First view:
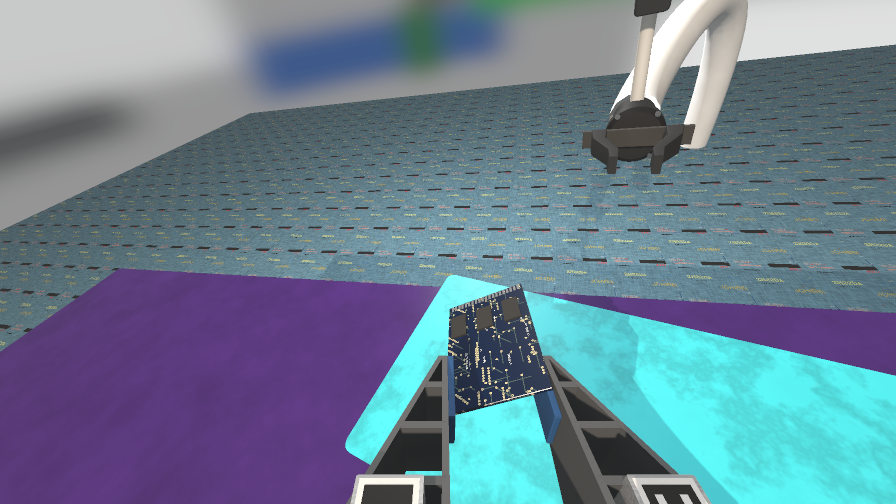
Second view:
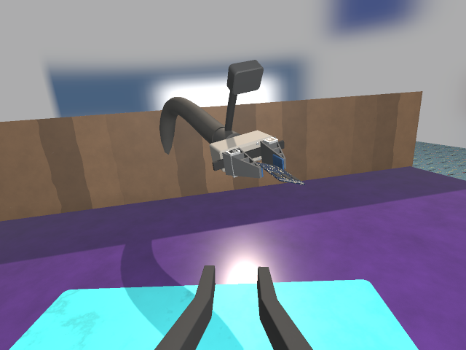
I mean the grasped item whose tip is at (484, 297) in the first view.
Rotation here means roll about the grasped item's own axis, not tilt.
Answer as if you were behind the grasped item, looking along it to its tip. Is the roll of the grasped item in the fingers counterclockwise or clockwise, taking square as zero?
counterclockwise

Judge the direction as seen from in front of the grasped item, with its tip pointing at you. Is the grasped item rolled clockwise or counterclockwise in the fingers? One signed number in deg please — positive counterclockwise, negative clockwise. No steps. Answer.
-27

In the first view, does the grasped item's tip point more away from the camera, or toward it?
away

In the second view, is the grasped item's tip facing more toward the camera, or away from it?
toward

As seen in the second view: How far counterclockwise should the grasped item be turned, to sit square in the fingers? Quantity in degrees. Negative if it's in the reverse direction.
27
